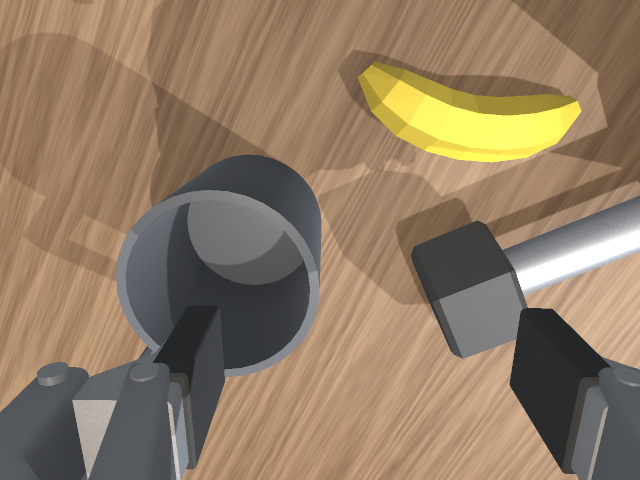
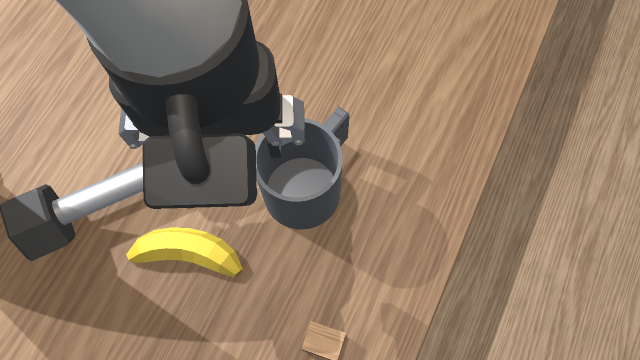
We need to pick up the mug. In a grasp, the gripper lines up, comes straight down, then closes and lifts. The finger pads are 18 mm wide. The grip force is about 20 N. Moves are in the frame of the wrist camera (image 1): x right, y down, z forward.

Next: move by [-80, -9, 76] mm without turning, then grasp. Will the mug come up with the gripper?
Yes

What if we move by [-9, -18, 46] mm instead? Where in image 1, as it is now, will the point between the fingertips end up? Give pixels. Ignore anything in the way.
[325, 260]

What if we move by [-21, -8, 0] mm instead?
[273, 313]

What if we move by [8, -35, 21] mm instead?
[390, 200]

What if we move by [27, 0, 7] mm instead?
[475, 339]

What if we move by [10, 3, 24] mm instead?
[395, 338]

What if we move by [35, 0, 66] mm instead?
[444, 306]

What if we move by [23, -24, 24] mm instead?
[442, 240]

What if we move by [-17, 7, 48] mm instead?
[300, 334]
